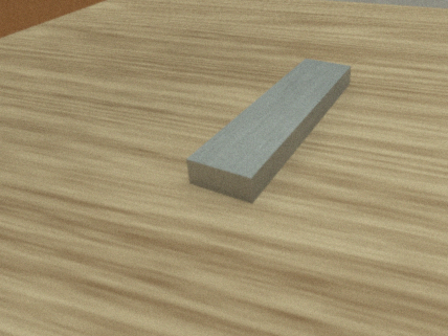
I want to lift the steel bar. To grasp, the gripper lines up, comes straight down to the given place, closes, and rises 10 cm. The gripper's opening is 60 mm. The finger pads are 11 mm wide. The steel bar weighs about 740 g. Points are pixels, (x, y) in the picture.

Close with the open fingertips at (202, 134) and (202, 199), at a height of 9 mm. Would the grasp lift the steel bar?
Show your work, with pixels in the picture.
Way in: clear.
The fingers overlap it by 6 mm from their tips.
They meet a corner or a slope.
That's too steep for friction to hold.
Answer: No
